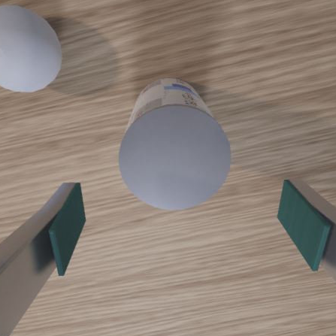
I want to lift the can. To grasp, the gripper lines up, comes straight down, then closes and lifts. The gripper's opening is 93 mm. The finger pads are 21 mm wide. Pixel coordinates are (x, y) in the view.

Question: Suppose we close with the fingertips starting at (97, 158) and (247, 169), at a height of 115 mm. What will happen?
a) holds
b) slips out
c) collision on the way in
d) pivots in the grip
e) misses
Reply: a
